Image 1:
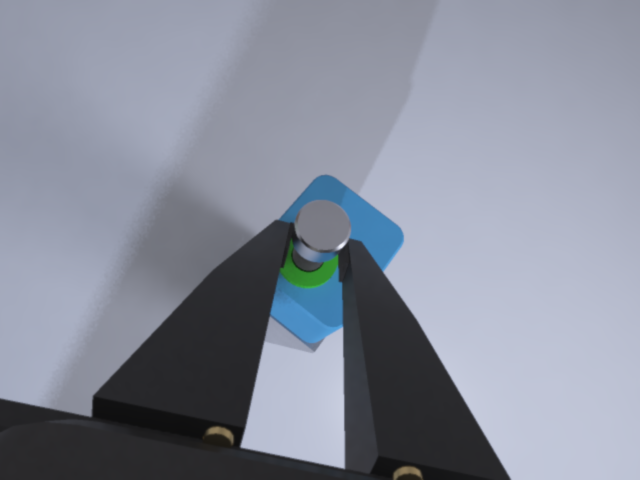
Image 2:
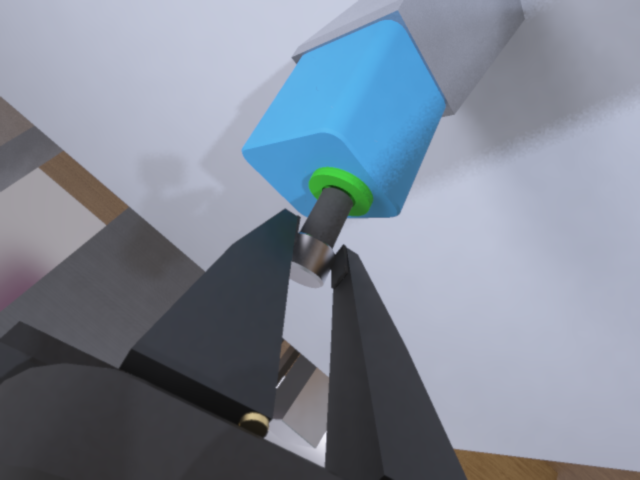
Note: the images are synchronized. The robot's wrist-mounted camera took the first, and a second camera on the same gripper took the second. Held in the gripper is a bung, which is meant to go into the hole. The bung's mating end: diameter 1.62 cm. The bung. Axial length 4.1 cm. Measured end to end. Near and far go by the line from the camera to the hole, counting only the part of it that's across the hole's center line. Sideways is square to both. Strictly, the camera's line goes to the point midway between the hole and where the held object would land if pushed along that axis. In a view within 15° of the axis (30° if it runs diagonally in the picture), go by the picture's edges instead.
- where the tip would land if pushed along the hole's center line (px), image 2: [338, 196]
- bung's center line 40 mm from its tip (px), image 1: [323, 225]
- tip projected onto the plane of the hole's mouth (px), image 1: [308, 255]
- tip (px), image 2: [337, 198]
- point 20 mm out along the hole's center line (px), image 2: [320, 232]
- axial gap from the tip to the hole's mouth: 1.1 mm
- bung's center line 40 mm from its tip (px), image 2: [298, 273]
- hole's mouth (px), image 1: [308, 255]

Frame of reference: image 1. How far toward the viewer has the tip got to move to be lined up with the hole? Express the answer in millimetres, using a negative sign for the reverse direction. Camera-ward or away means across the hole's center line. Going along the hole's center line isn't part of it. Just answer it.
0.0
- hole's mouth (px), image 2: [338, 196]
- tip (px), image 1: [308, 255]
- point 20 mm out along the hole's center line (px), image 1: [314, 242]

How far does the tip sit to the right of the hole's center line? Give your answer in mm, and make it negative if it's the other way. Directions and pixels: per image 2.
0.0

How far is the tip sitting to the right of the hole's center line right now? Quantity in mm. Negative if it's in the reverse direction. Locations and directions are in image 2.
0.0
